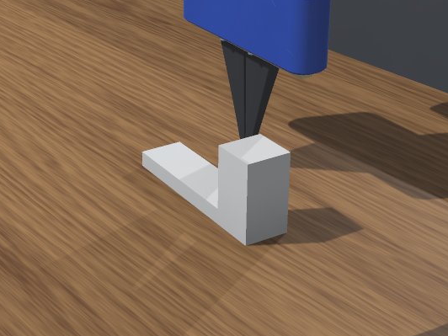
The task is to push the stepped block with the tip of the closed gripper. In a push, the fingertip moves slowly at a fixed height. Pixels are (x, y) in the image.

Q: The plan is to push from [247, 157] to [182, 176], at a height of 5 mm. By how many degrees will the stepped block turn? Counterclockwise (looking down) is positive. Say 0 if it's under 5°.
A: 18
